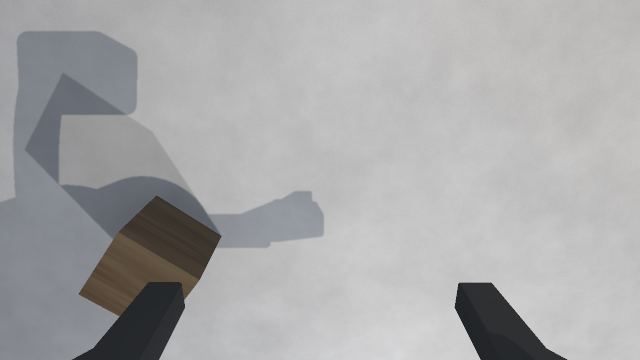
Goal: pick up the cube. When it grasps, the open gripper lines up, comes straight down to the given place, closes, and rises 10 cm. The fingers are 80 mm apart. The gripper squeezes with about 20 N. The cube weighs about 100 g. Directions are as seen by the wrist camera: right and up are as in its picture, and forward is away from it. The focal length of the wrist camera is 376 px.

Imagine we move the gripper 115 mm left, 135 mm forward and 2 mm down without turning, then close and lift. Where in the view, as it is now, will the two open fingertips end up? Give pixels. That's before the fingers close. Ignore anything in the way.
[82, 235] and [205, 235]

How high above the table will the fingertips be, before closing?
34 mm

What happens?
It slips out as the fingers close.

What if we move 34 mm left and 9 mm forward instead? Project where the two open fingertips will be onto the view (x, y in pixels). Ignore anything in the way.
[88, 286] and [339, 286]

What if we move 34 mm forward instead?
[215, 268] and [424, 268]

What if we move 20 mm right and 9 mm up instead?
[251, 265] and [524, 266]

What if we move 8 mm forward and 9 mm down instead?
[192, 317] and [447, 317]

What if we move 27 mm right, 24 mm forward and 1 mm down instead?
[282, 277] and [507, 277]

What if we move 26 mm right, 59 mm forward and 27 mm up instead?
[287, 195] and [465, 195]

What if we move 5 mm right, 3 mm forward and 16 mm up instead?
[205, 239] and [470, 240]
